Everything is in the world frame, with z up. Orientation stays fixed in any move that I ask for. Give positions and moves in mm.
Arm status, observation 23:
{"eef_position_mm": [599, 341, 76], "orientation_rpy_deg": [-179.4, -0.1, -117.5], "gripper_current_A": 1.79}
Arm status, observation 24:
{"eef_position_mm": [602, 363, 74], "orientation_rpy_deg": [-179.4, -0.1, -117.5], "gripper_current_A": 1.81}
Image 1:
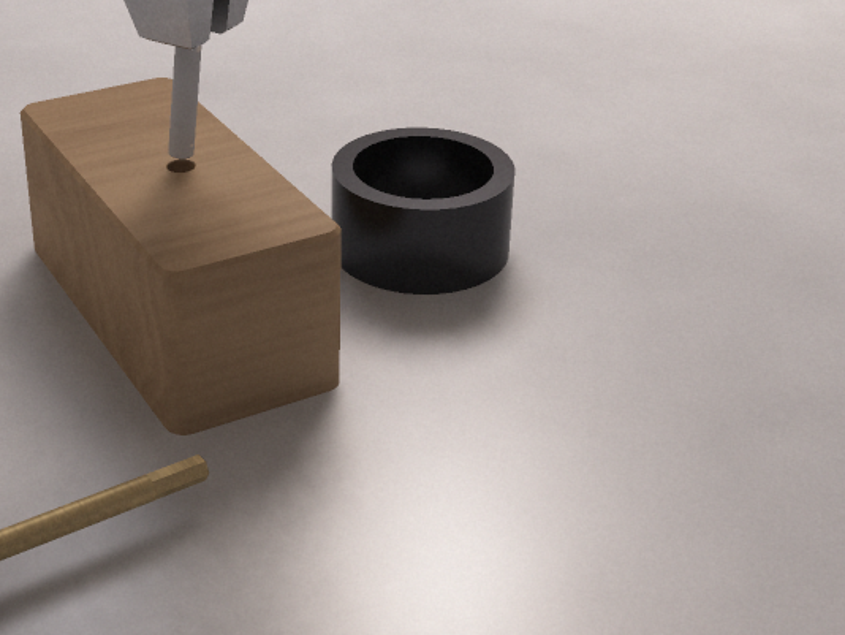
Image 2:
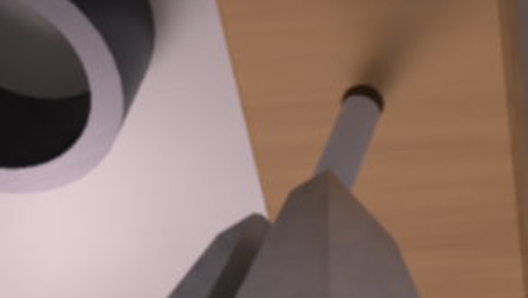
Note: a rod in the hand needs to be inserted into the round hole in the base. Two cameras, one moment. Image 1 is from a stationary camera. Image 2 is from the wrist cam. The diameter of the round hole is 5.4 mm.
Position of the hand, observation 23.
[599, 341, 76]
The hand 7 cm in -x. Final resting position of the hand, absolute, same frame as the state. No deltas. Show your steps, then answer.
Now at [602, 363, 74]
Move by [-70, 0, 0]
x: 602 - 70 = 532
y: 363 + 0 = 363
z: 74 + 0 = 74
=> [532, 363, 74]
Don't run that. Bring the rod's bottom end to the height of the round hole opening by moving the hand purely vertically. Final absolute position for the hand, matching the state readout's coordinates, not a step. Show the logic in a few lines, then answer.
Now at [602, 363, 74]
Move by [0, 0, -3]
x: 602 + 0 = 602
y: 363 + 0 = 363
z: 74 - 3 = 71
=> [602, 363, 71]
